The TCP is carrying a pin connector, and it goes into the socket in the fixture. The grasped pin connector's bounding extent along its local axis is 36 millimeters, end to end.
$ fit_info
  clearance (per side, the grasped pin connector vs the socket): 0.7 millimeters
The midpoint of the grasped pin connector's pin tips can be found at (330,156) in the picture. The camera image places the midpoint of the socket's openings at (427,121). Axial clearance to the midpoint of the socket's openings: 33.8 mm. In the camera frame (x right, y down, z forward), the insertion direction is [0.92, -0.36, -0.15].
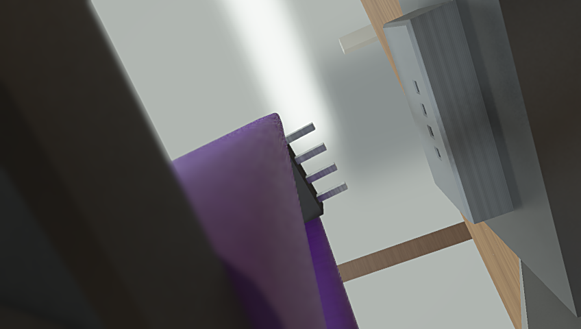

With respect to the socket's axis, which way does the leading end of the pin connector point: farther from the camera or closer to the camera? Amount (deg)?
3.1° closer

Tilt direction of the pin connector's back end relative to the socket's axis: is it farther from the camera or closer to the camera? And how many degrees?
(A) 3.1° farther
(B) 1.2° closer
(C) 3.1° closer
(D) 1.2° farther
A

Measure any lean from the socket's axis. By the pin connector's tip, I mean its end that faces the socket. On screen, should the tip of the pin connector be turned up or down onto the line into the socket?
down

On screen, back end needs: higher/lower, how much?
Higher, 5.2°
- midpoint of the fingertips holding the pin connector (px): (290,173)
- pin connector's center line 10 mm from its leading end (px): (304,168)
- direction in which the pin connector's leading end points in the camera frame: [0.87, -0.44, -0.20]
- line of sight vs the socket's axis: 78.5°
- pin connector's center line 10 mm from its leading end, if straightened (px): (303,166)
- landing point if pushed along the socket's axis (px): (426,118)
